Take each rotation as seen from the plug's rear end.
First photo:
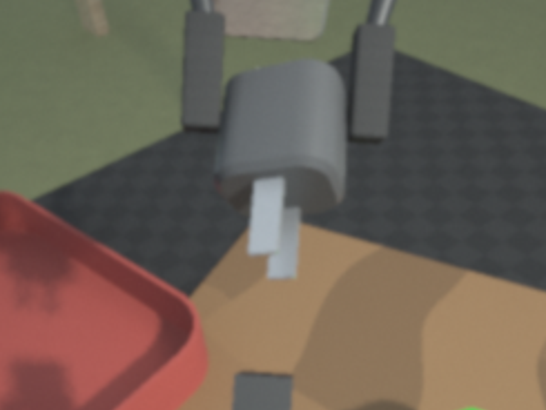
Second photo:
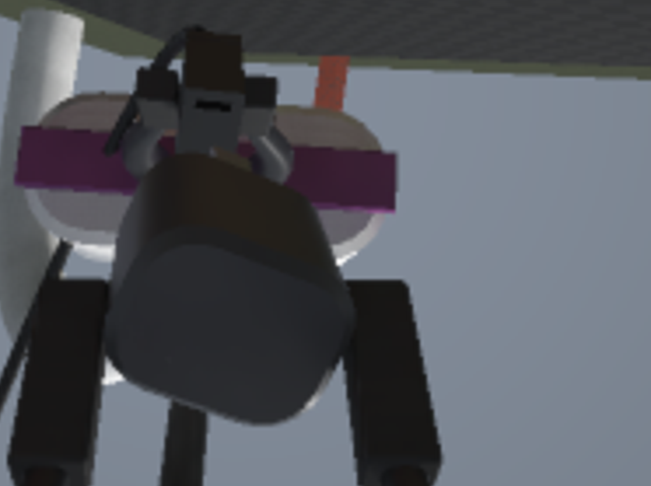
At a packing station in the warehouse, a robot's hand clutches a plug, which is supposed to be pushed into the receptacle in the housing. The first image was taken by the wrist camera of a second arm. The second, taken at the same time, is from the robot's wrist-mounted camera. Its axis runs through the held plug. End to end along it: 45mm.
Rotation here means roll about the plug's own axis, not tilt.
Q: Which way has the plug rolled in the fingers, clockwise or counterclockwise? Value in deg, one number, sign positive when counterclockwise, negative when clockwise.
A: -23
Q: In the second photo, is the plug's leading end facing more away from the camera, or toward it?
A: Away
